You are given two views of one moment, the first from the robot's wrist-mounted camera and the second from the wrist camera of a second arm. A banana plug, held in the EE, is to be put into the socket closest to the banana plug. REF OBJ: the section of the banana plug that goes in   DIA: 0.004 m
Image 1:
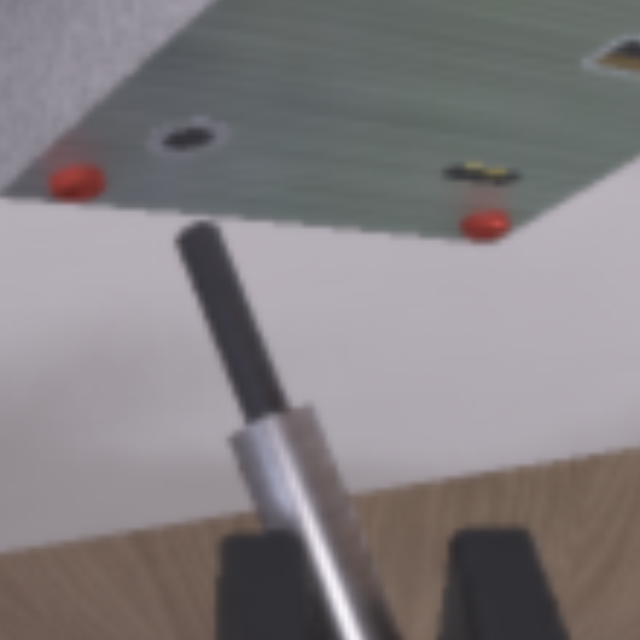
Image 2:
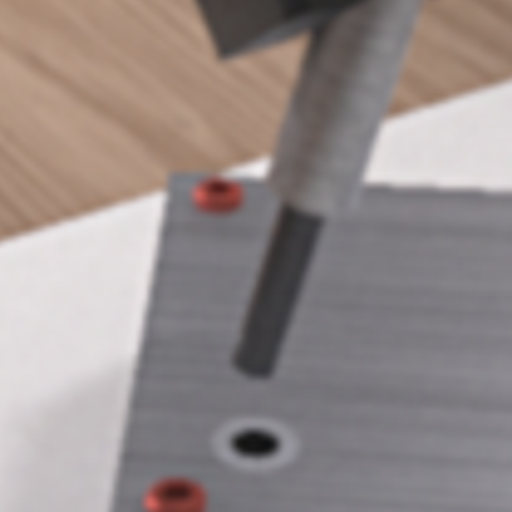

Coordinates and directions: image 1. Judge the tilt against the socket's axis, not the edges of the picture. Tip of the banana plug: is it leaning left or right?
Left.

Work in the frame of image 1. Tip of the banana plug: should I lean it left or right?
Right.

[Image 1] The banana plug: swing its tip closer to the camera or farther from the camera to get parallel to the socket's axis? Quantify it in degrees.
Farther, 6°

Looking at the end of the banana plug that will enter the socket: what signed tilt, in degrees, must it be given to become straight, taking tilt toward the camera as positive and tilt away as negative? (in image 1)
-6°
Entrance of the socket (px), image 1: (188, 139)
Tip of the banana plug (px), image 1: (194, 227)
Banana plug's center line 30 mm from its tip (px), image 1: (322, 557)
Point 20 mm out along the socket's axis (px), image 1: (224, 358)
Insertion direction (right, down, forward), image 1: [-0.13, -0.97, 0.21]
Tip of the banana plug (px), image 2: (251, 370)
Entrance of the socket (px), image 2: (255, 444)
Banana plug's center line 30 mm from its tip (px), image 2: (352, 59)
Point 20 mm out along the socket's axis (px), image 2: (262, 245)
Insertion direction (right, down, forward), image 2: [0.02, 0.88, 0.48]
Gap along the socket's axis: 8.0 mm
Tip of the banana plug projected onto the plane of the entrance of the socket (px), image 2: (249, 448)
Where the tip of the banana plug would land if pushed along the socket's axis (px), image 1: (180, 141)
